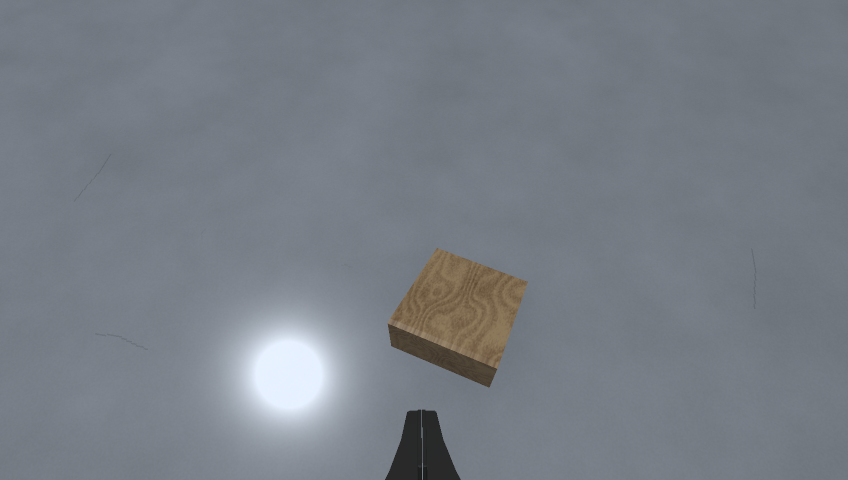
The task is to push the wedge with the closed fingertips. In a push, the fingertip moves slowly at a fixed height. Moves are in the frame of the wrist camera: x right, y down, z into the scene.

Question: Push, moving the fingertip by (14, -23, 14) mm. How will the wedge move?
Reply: It slides, and turns counterclockwise by about 15° (seen from above).

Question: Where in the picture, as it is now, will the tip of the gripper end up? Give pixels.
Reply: (462, 337)

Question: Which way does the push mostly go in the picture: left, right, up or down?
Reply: up

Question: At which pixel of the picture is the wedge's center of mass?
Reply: (456, 319)

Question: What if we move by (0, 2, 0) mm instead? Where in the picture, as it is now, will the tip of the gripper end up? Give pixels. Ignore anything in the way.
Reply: (421, 422)
